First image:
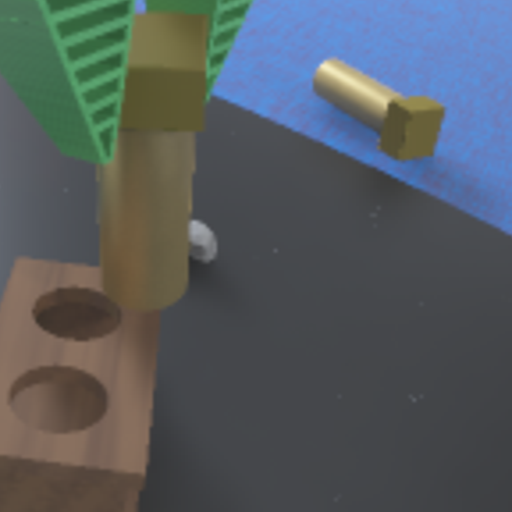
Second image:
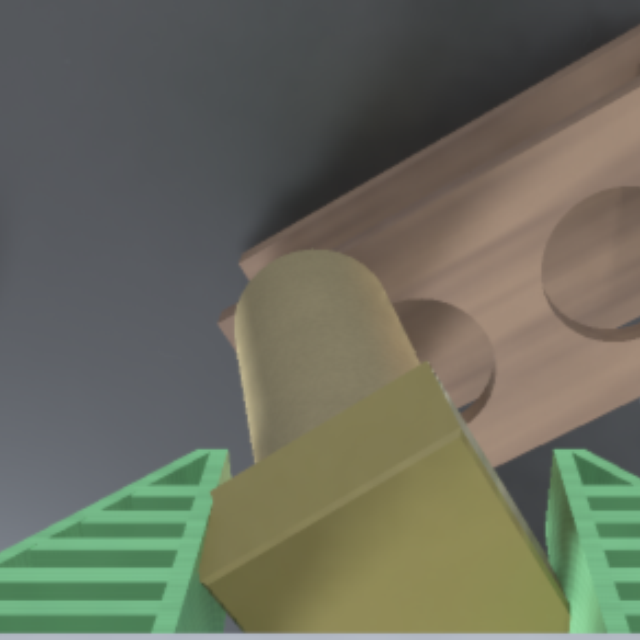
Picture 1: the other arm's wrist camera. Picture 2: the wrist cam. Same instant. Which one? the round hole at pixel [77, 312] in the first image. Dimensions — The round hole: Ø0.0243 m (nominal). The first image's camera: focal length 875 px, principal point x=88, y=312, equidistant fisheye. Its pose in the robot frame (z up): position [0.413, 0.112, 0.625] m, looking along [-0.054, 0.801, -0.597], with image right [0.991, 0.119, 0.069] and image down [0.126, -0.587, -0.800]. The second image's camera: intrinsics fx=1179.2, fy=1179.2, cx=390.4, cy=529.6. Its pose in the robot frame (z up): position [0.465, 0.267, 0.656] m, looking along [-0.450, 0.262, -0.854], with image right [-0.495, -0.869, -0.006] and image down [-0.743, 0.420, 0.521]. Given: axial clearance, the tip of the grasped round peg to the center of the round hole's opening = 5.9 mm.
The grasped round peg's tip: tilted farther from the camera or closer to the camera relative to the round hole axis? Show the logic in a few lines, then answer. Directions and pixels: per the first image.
Tip at x=144, y=284
50 mm back along its center line: x=144, y=130
If it were straight, that would be at x=165, y=117
The difference has a component of 12.4 px closer to the camera
At about 1.67 px/mm, that's 12.4 / 1.67 = 7.4 mm
Its tail end leans asin(7.4 / 50) = 9° that way, so its tip points farther from the camera
Answer: Farther
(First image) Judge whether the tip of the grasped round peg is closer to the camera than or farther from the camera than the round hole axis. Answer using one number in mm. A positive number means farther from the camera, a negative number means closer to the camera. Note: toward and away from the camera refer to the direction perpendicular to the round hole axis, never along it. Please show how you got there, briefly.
The first image: tip at x=144, y=284, round hole at x=77, y=312
The second image: tip at x=312, y=323, round hole at x=419, y=371
Let g be the gap along the axis, d the offset away from the first image's camera, and s the offset to the right in the first image
s ≈ 17.4 mm
In the first image it looks 9.2 mm out along the axis: 0.8 g + 0.6 d - 0.03 s = 9.2
In the second image it looks -15.7 mm across the axis (right is positive): -0.87 d - 0.49 s = -15.7
Solving: g = 6.0 mm, d = 8.2 mm
Answer: 8.2
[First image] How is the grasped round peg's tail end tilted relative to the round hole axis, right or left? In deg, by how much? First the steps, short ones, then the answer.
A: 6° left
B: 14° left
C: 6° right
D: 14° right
Tip at x=144, y=284
50 mm back along its center line: x=144, y=130
If it were straight, that would be at x=165, y=117
The difference has a component of 20.0 px left
At about 4.15 px/mm, that's 20.0 / 4.15 = 4.8 mm
Its tail end leans asin(4.8 / 50) = 6° that way, so its tip points right
Answer: A
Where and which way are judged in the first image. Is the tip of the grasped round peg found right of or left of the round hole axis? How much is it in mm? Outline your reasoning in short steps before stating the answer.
Tip at x=144, y=284, round hole at x=77, y=312
Gap along the axis ≈ 5.9 mm
Pushed straight in, it lands at x=142, y=301
Its miss has a component of 63.3 px right
Scale that way ≈ 3.65 px/mm
Offset = 63.3 / 3.65 = 17.3 mm
Answer: Right, 17.3 mm
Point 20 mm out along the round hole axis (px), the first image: x=82, y=250
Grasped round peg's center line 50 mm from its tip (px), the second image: x=363, y=485
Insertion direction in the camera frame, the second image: [0.01, -0.52, 0.85]
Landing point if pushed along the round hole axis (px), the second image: x=315, y=309
